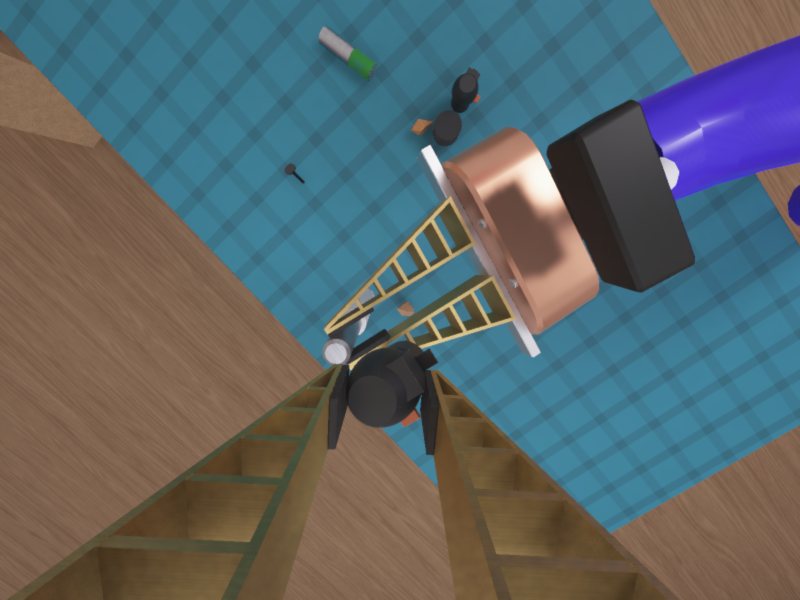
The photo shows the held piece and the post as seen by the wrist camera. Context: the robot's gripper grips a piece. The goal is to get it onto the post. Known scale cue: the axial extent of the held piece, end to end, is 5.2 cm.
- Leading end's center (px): (404, 362)
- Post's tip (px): (335, 353)
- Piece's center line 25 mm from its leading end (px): (392, 377)
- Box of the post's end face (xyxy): [325, 343, 346, 363]
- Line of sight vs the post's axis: 23 degrees
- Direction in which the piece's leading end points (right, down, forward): [0.22, -0.04, 0.97]
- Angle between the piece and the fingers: 16 degrees
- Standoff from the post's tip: 4.0 mm
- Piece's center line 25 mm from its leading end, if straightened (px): (406, 386)
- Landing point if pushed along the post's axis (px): (404, 359)
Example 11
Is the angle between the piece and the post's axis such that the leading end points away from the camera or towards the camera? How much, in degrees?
5 degrees away
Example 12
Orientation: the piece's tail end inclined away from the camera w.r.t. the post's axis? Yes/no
No
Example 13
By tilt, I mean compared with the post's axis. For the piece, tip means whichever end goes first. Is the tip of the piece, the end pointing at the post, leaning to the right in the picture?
Yes
